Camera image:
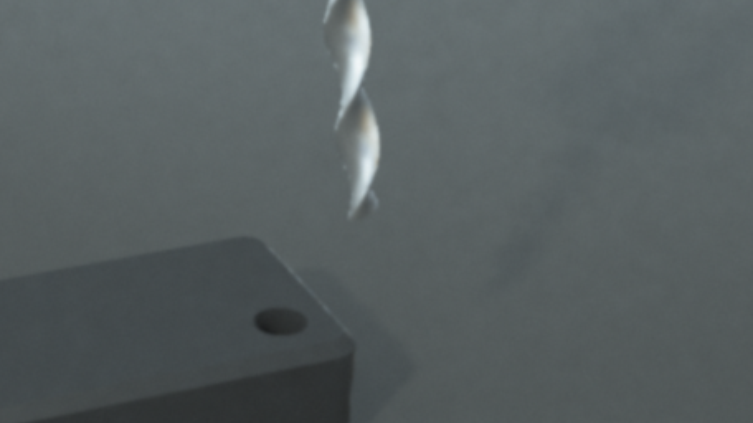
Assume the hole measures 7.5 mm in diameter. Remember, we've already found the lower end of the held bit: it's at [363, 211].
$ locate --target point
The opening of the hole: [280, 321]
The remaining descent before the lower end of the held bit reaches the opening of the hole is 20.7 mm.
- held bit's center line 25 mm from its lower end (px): [346, 23]
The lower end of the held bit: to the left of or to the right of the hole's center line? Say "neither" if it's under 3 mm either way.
right
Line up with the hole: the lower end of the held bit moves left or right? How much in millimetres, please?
left, 9.8 mm
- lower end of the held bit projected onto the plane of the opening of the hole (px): [352, 351]
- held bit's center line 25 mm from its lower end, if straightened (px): [378, 19]
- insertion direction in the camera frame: [0.02, 0.84, 0.54]
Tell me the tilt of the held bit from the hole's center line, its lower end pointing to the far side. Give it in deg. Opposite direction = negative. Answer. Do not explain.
+2
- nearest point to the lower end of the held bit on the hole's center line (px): [287, 184]
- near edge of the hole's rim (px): [279, 335]
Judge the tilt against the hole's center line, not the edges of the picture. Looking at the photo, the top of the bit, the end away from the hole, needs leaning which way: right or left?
right
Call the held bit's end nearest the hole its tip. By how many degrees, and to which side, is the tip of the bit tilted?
9° to the right
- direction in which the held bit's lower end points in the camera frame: [0.18, 0.82, 0.54]
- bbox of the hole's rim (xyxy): [253, 307, 308, 335]
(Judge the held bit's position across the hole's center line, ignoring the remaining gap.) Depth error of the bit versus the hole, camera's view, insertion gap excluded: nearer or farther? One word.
nearer
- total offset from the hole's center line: 11.9 mm
